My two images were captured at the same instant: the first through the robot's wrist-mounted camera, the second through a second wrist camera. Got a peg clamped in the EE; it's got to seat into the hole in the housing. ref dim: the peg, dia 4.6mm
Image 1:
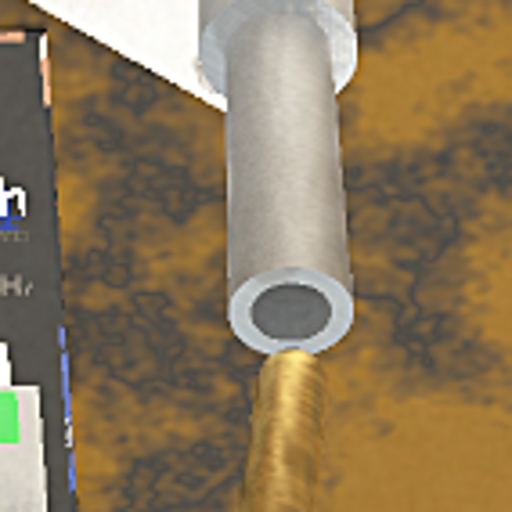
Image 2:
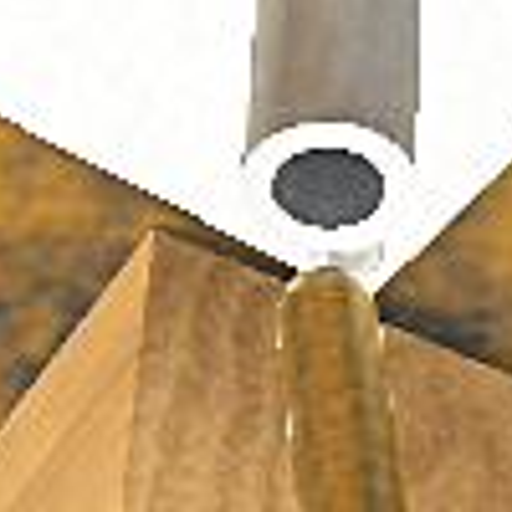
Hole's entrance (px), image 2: (328, 188)
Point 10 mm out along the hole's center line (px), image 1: (297, 443)
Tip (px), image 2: (321, 281)
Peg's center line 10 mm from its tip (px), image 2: (347, 474)
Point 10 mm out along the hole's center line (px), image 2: (319, 373)
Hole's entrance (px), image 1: (291, 312)
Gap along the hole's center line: 4.4 mm
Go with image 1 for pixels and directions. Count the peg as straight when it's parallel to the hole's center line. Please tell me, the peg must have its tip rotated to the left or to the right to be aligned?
To the left.
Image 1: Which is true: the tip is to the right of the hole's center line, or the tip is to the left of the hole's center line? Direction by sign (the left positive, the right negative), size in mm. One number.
-0.2
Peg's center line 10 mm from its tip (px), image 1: (278, 496)
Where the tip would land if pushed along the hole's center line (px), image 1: (294, 302)
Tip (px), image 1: (296, 357)
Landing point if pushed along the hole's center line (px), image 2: (325, 202)
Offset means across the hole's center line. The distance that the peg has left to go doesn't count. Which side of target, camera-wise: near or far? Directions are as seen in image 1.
Near.
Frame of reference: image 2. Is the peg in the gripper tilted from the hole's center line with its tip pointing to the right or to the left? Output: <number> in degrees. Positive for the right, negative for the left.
-9.0
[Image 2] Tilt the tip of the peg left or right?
Right
